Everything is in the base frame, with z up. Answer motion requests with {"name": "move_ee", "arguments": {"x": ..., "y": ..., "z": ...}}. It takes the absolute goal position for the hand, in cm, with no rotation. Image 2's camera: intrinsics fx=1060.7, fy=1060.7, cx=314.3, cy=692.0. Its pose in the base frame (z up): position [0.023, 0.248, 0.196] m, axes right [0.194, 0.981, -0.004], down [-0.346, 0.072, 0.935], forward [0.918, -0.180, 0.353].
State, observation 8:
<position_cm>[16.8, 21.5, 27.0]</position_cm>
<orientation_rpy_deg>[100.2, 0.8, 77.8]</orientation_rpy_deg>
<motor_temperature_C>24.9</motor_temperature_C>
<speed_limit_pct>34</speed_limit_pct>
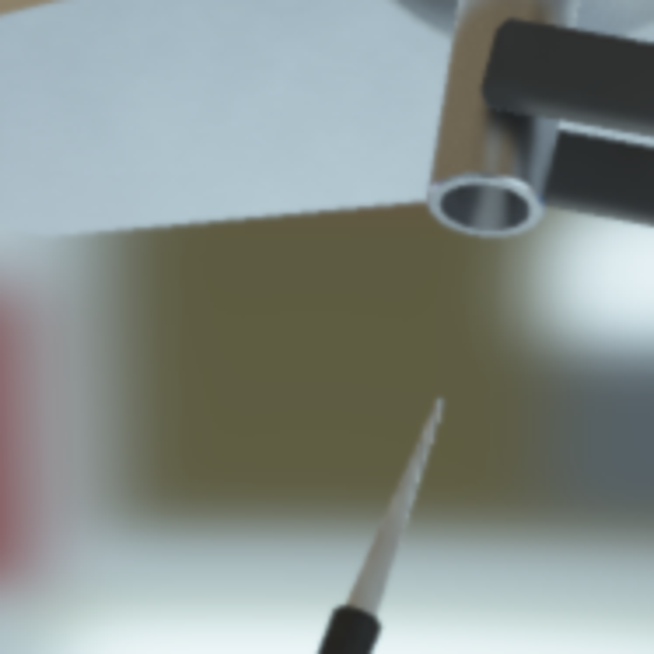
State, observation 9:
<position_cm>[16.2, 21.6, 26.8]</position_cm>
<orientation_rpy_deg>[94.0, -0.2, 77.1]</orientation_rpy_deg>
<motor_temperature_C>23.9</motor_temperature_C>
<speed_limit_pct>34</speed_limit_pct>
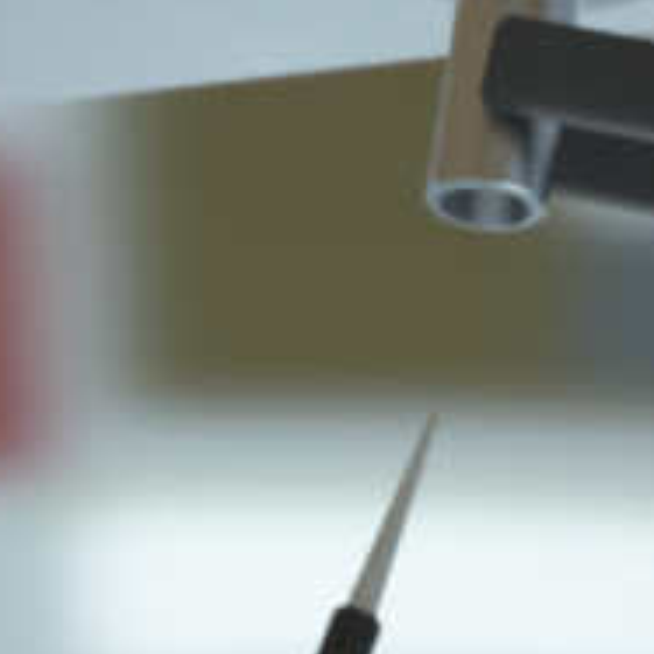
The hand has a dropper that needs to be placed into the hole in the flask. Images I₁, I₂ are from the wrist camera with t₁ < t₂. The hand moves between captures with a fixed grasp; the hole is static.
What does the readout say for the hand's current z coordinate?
26.8 cm
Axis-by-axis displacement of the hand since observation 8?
[-0.6, 0.1, -0.2]
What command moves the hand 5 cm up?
{"name": "move_ee", "arguments": {"x": 16.2, "y": 21.6, "z": 31.8}}
